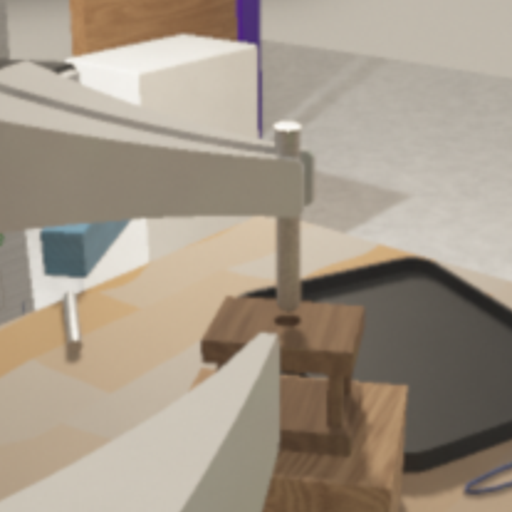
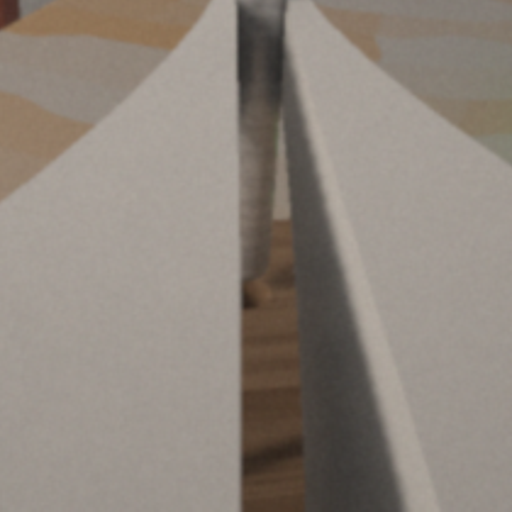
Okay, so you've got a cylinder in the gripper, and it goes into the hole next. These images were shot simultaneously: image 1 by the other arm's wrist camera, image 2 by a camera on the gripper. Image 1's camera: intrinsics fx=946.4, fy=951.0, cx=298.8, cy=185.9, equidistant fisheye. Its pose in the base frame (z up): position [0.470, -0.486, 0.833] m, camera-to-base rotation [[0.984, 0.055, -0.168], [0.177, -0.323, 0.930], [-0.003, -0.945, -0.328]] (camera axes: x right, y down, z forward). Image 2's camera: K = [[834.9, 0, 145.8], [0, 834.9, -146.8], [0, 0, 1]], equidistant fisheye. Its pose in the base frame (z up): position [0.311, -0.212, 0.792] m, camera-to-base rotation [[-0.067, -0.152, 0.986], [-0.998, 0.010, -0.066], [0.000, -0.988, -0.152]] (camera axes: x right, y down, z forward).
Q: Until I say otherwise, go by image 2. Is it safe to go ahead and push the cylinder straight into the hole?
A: Yes. It's lined up and straight, so guide it straight in.
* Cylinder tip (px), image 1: (288, 311)
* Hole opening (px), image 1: (287, 320)
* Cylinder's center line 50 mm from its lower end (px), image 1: (288, 151)
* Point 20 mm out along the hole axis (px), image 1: (287, 259)
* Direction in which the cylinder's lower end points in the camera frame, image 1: [0.00, 0.94, 0.33]
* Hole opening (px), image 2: (244, 293)
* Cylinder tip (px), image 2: (245, 277)
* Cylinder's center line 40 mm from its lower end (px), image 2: (258, 58)
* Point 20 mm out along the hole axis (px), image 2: (251, 194)
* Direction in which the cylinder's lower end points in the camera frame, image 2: [0.00, 0.99, 0.15]
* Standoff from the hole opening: 3 mm
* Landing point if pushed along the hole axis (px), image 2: (244, 291)
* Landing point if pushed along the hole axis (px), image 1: (288, 320)
